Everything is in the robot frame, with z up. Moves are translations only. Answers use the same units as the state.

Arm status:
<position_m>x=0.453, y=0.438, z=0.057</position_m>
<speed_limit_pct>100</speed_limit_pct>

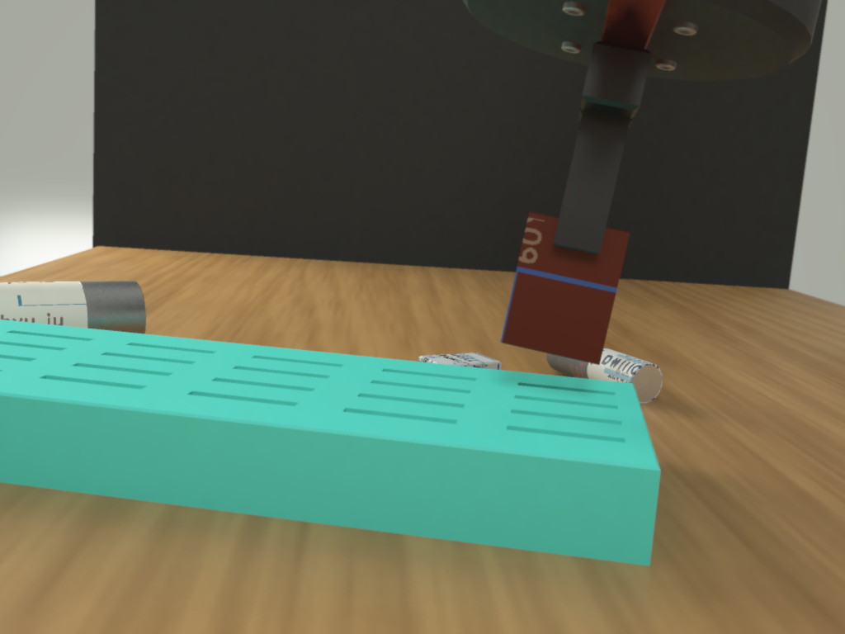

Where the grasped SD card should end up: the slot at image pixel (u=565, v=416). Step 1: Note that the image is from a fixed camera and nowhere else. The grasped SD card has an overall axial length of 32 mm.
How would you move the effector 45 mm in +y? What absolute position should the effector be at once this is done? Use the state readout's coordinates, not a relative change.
x=0.453, y=0.483, z=0.057
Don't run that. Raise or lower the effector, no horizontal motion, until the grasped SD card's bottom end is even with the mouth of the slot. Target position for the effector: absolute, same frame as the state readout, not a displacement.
x=0.453, y=0.438, z=0.045
